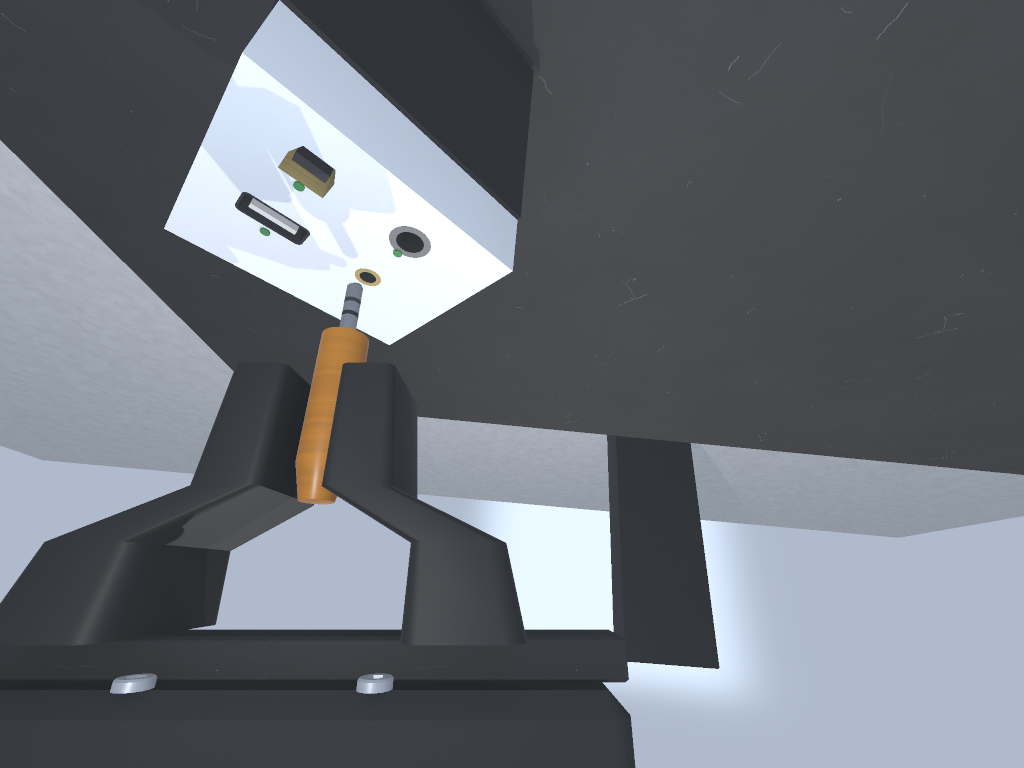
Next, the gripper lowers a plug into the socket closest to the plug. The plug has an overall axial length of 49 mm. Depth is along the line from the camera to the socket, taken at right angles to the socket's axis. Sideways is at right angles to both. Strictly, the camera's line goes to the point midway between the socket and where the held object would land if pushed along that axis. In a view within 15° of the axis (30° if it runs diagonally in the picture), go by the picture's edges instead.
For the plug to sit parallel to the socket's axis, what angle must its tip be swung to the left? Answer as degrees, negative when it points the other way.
-6
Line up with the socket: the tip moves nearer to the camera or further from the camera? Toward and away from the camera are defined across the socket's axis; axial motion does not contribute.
Further
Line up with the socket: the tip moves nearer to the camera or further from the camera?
Further
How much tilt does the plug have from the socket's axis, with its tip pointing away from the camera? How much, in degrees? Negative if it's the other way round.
-2
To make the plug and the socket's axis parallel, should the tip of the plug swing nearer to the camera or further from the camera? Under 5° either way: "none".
none
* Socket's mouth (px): (367, 277)
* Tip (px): (355, 285)
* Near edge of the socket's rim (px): (369, 272)
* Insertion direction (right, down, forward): [0.07, -0.88, 0.47]
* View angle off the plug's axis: 56°
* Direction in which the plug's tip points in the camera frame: [0.00, -0.91, 0.41]
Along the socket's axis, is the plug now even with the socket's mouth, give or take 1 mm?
No
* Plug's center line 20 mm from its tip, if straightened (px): (332, 359)
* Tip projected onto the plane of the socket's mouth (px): (360, 269)
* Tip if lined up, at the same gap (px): (363, 293)
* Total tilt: 6°
